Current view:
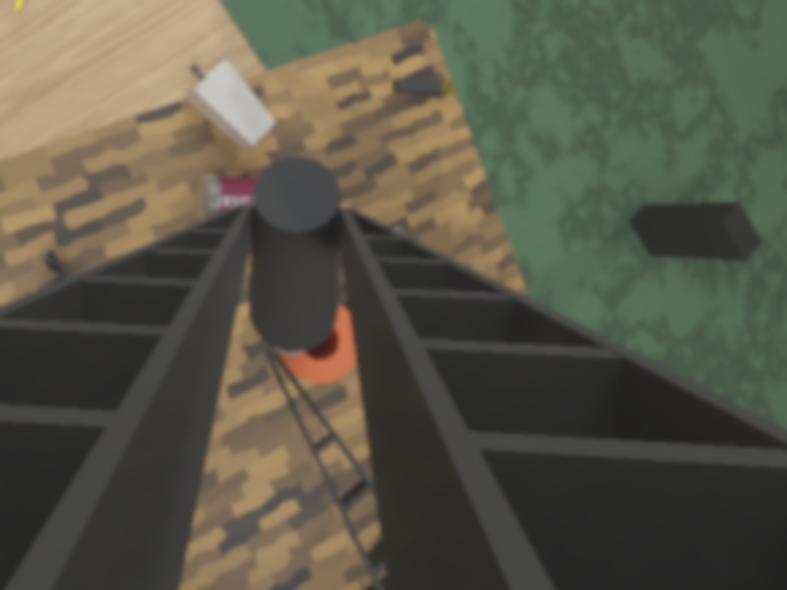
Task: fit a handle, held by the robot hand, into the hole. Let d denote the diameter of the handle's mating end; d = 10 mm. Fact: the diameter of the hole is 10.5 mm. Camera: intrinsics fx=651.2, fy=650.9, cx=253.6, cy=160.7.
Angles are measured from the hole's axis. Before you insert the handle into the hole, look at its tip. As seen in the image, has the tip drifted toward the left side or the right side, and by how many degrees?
The right side, 3 degrees
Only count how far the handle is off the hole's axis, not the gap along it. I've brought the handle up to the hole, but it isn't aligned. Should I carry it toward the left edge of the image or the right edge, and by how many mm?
The right edge, 7.5 mm
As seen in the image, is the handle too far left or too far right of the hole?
Too far left
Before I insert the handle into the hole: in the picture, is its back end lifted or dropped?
Lifted
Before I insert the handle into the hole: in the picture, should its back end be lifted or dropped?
Dropped
